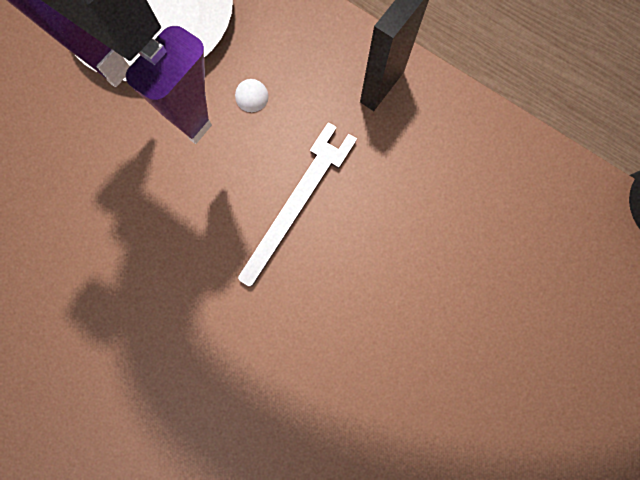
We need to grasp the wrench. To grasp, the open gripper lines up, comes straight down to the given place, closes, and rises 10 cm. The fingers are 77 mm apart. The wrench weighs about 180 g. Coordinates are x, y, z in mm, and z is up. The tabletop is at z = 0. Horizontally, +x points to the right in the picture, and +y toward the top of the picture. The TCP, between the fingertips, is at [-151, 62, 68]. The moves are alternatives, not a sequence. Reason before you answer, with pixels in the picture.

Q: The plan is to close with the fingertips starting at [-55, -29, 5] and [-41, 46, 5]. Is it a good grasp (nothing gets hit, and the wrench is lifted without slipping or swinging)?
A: Open fingertips: [285, 232] and [300, 154]
Their height above the table: 5 mm
Way in: a finger hits the wrench at [274, 230].
Answer: No.

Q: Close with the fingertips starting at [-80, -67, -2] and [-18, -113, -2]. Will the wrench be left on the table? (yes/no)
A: Open fingertips: [257, 274] and [325, 324]
Their height above the table: -2 mm
Way in: a finger hits the wrench at [261, 263].
Answer: yes
